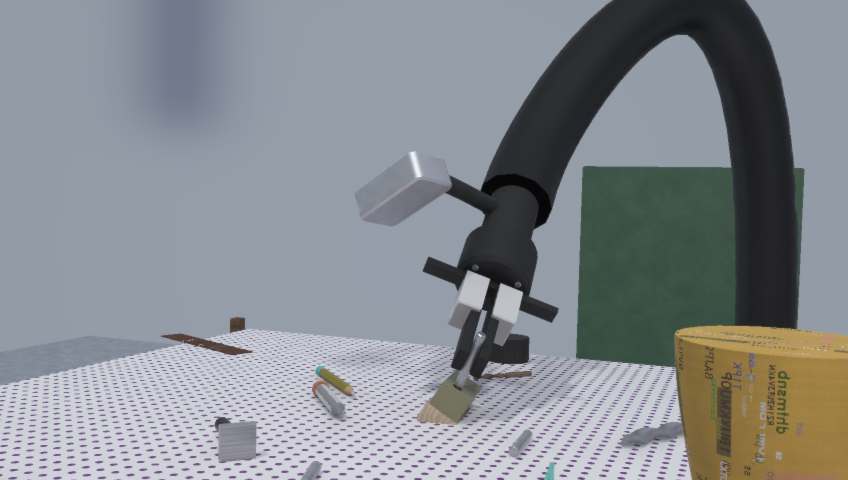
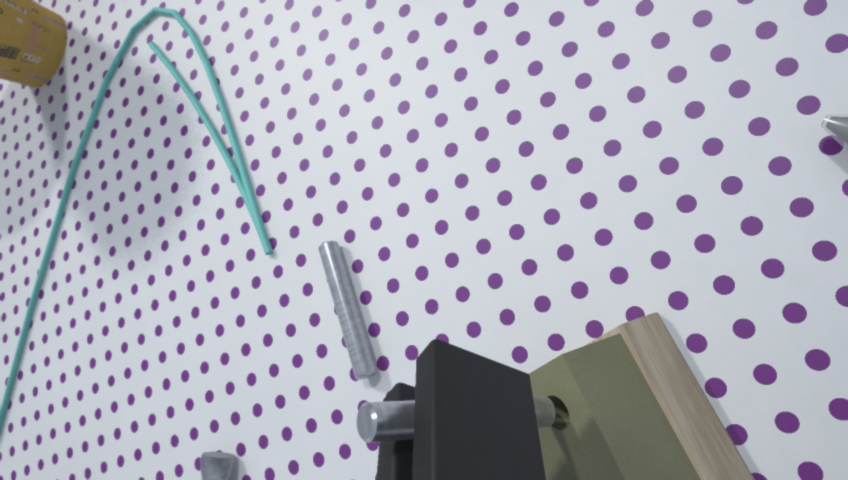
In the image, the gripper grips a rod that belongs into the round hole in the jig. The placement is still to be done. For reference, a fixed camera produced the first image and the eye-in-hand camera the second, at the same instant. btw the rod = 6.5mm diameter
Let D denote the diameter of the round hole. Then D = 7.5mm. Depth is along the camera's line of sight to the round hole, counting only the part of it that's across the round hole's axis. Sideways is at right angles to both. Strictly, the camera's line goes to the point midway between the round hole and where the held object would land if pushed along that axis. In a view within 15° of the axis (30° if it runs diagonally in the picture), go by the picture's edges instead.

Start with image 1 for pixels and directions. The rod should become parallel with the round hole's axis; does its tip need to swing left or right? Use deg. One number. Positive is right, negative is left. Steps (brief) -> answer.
Tip at (458, 385)
30 mm back along its center line: (474, 349)
If it were straight, that would be at (482, 350)
The difference has a component of 6.9 px left
At about 1.46 px/mm, that's 6.9 / 1.46 = 4.7 mm
Its rear end leans asin(4.7 / 30) = 9° that way, so its tip points right
Answer: -9

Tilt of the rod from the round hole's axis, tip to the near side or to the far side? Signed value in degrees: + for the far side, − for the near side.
12

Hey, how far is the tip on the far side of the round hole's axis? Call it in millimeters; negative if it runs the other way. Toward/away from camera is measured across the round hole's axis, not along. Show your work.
Image 1: tip at (458, 385), round hole at (457, 387)
Image 2: tip at (545, 411), round hole at (556, 412)
Let g be the gap along the axis, d the offset away from image 1's camera, and s the offset to the right in image 1
s ≈ 0.1 mm
In image 1 it looks 2.0 mm out along the axis: 0.96 g + 0.28 d = 2.0
In image 2 it looks -1.1 mm across the axis (down is positive): 1.0 d + 0.06 s = -1.1
Solving: g = 2.4 mm, d = -1.1 mm
Answer: -1.1
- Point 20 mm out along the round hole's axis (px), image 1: (472, 364)
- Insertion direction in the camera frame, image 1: [-0.54, 0.83, 0.16]
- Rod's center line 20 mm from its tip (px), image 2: (470, 416)
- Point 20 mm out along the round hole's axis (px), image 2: (482, 445)
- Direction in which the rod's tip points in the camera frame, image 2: [0.82, 0.12, 0.56]
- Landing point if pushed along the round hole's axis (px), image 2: (553, 408)
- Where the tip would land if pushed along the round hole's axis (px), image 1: (457, 387)
